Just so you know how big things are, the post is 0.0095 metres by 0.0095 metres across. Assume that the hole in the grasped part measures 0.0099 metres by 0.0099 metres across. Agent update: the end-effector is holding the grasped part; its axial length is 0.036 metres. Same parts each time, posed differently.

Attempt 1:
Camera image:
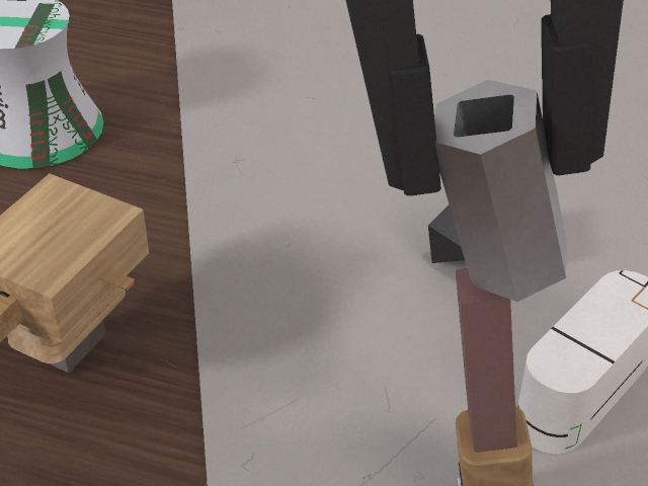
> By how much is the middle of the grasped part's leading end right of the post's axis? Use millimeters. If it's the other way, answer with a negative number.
7.3

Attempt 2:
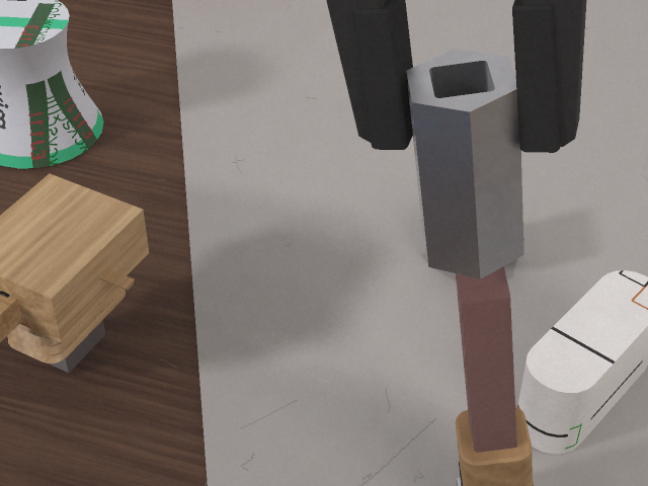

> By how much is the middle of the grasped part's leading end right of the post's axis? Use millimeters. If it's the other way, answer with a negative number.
-1.3

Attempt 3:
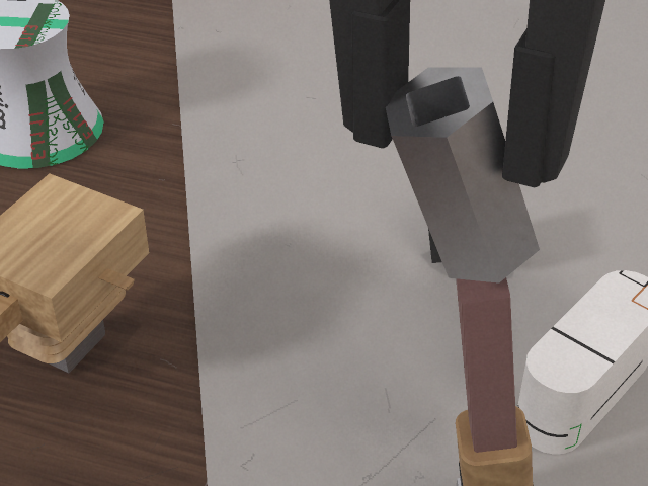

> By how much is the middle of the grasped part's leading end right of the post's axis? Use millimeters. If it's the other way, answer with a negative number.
1.7
